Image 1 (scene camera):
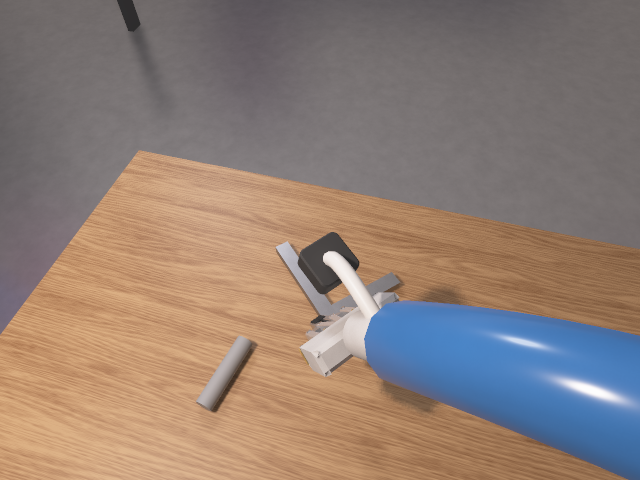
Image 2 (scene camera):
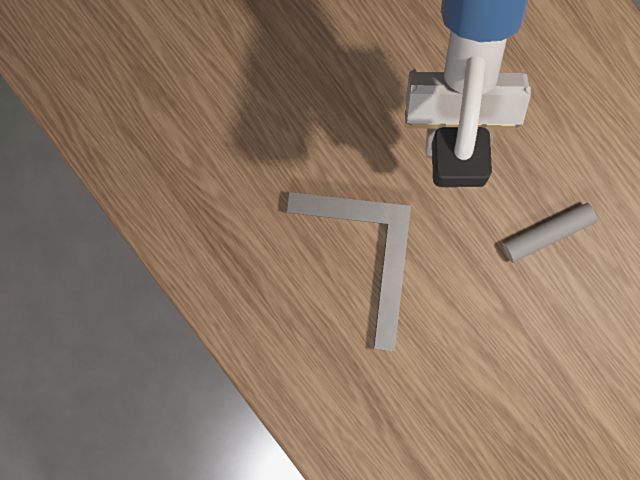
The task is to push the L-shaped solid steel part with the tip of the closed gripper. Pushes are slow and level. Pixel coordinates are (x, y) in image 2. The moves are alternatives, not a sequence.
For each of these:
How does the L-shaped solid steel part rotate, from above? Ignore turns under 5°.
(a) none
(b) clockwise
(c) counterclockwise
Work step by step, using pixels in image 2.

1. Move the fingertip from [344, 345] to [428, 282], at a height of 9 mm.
Center of mass: [370, 248]
Looking along the push, its line passes 61 mm right of the center of mass.
Pushing on the right turns it counterclockwise.
Answer: c

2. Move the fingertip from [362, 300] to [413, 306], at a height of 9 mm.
Center of mass: [370, 248]
Looking along the push, its line passes 52 mm right of the center of mass.
Pushing on the right turns it counterclockwise.
Answer: c

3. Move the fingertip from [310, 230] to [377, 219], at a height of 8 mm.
Center of mass: [370, 248]
Looking along the push, its line passes 28 mm left of the center of mass.
Pushing on the left turns it clockwise.
Answer: b
